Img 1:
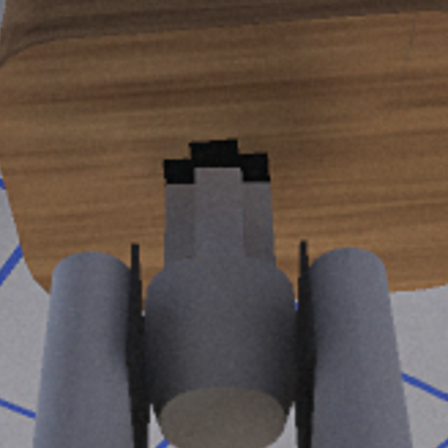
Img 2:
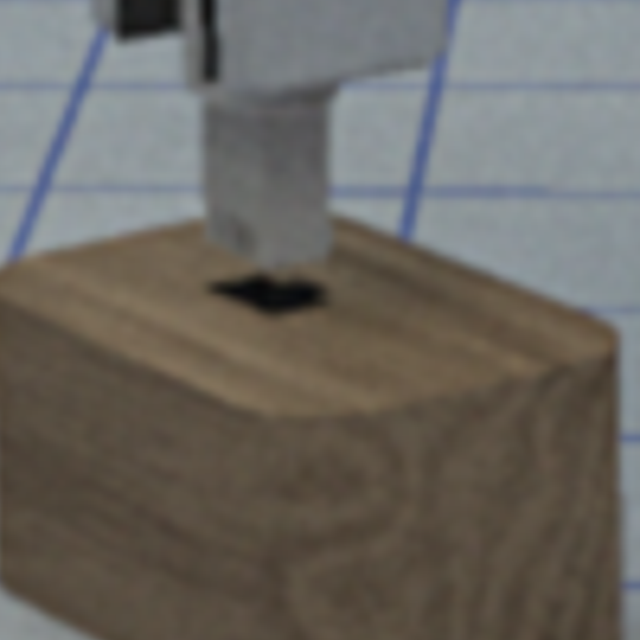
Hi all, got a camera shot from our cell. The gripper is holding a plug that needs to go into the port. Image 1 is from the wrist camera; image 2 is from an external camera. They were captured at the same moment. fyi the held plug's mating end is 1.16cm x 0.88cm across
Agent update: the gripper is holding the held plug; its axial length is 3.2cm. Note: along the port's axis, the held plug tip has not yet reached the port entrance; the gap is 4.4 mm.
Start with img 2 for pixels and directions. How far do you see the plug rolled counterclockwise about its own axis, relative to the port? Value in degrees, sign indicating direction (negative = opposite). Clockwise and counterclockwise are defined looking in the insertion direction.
-4
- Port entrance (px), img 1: (217, 180)
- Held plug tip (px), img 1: (218, 205)
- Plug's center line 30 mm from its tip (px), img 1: (222, 406)
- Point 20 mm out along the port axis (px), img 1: (219, 302)
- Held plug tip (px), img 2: (266, 249)
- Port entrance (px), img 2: (266, 295)
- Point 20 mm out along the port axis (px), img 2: (261, 86)
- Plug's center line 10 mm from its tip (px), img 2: (263, 145)
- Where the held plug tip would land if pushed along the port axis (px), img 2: (267, 295)
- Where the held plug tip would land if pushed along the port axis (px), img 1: (218, 180)
